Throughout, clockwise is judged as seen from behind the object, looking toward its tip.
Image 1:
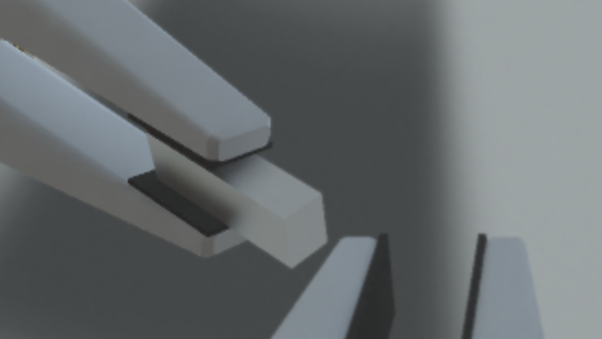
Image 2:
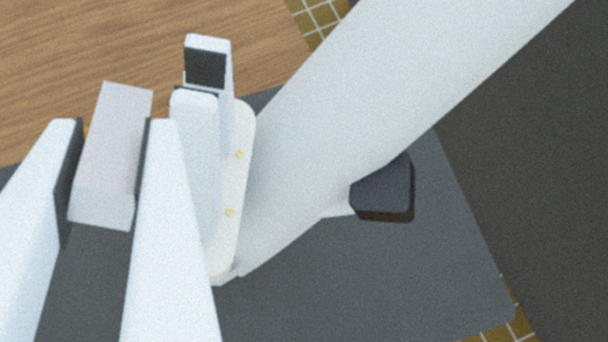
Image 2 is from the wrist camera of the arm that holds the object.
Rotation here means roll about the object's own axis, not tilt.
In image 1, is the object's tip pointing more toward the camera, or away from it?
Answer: Toward
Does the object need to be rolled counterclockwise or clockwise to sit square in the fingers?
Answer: Counterclockwise
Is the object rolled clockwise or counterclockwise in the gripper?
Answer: Clockwise
